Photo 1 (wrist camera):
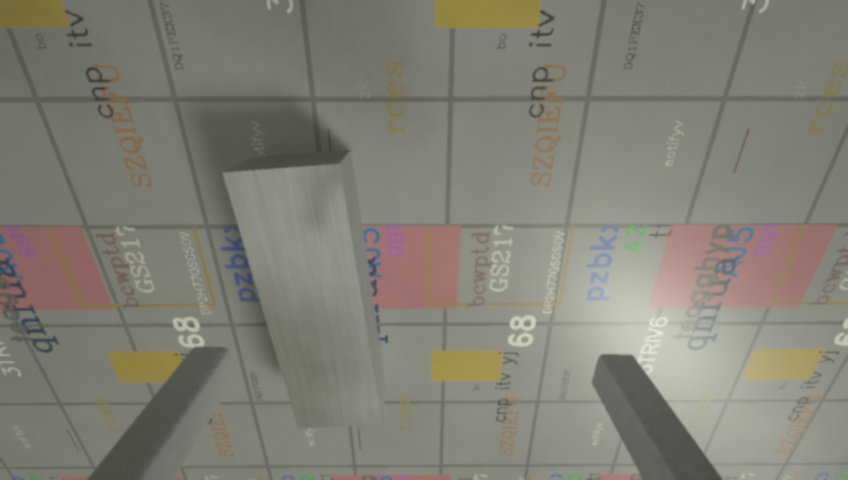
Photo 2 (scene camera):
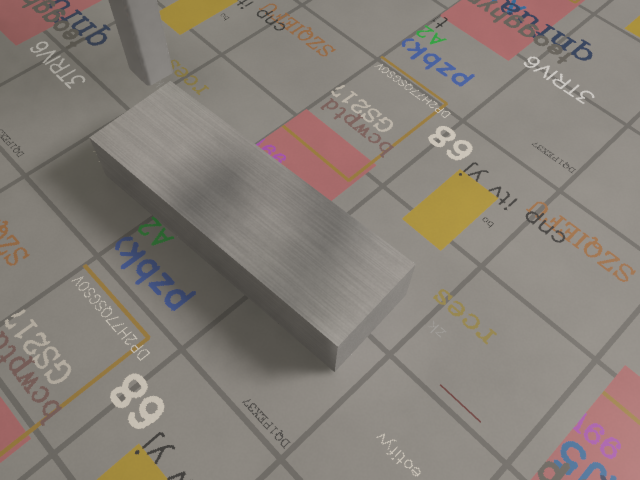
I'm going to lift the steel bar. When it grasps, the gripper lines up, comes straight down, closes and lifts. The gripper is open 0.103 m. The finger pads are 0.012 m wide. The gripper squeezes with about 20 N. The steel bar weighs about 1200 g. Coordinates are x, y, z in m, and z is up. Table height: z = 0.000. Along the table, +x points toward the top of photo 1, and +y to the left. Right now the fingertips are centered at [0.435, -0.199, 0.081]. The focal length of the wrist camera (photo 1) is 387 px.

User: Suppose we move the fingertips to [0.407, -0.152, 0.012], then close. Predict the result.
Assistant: It's held firmly, and lifts cleanly.

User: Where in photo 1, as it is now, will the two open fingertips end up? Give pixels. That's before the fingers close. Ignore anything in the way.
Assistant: [210, 306] and [427, 310]
